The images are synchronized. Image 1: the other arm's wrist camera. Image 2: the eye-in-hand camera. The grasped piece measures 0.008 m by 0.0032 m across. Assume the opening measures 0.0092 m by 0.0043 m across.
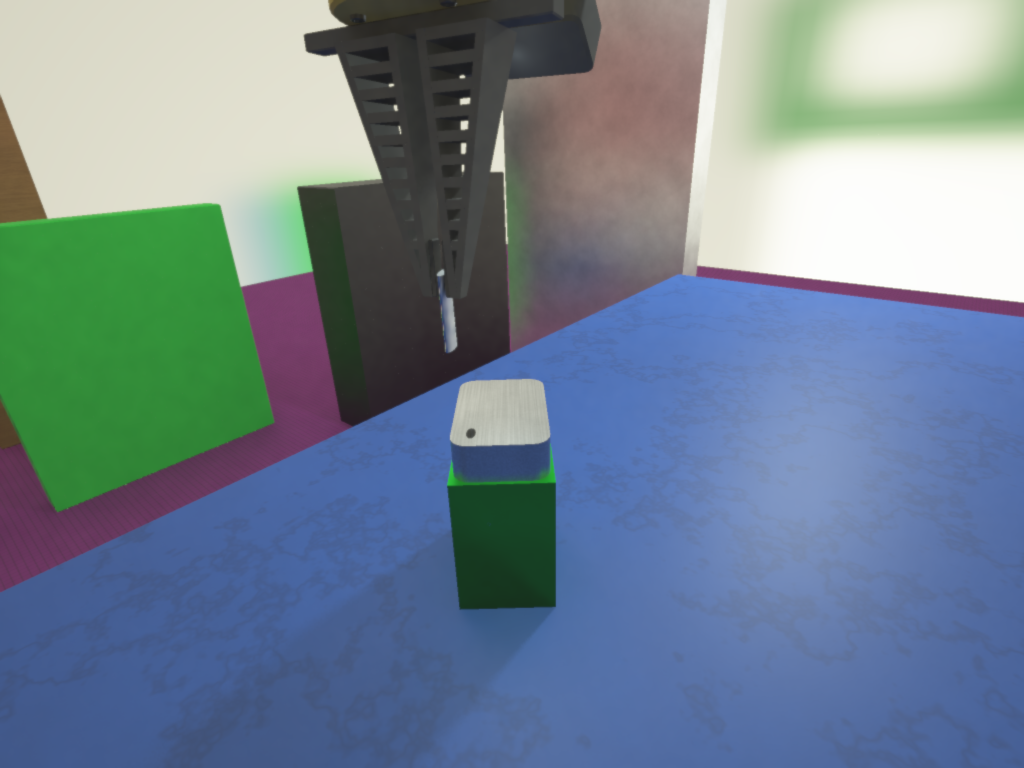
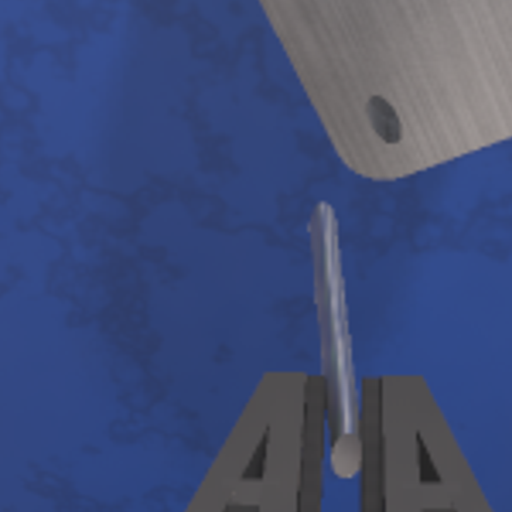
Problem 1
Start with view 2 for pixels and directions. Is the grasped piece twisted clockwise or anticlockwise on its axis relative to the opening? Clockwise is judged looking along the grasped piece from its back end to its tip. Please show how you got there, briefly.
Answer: Across its tip, its midline runs from [309, 227] to [335, 226]
Matched to the opening, that would run from [310, 231] to [334, 222]
So it's rolled about 25° clockwise
Final answer: clockwise
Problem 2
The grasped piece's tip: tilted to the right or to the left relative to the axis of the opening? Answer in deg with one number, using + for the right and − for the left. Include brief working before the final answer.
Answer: Tip at [322, 226]
30 mm back along its center line: [343, 421]
If it were straight, that would be at [319, 389]
The difference has a component of 22.3 px to the right
At about 9.71 px/mm, that's 22.3 / 9.71 = 2.3 mm
Its back end leans asin(2.3 / 30) = 4° that way, so its tip points to the left
Final answer: -4
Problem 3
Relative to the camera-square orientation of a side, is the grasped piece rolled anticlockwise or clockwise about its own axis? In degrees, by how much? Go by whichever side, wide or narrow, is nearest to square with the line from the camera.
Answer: 5° clockwise
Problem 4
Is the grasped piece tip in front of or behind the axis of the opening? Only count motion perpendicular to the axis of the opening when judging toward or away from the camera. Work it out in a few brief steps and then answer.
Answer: View 2: tip at [322, 226], opening at [384, 120]
View 1: tip at [451, 348], opening at [470, 433]
Let g be the gap along the axis, d the offset away from view 2's camera, and s the offset to the right in view 2
s ≈ -8.9 mm
In view 2 it looks 12.5 mm out along the axis: 0.47 g + 0.88 d + 0.05 s = 12.5
In view 1 it looks 36.6 mm out along the axis: 0.87 g - 0.44 d - 0.23 s = 36.6
Solving: g = 37.1 mm, d = -5.1 mm
Final answer: in front
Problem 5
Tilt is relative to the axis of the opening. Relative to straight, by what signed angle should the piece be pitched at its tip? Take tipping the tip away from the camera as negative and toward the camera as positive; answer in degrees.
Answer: -10°
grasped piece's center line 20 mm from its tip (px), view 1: [446, 305]
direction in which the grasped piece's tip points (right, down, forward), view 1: [0.02, 0.82, 0.58]
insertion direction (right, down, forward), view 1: [0.03, 0.91, 0.41]
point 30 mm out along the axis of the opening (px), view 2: [392, 226]
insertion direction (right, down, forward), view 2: [0.00, -0.58, 0.81]
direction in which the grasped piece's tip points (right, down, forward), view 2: [-0.09, -0.71, 0.70]
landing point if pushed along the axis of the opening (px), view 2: [325, 92]
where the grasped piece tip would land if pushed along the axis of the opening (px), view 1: [457, 425]
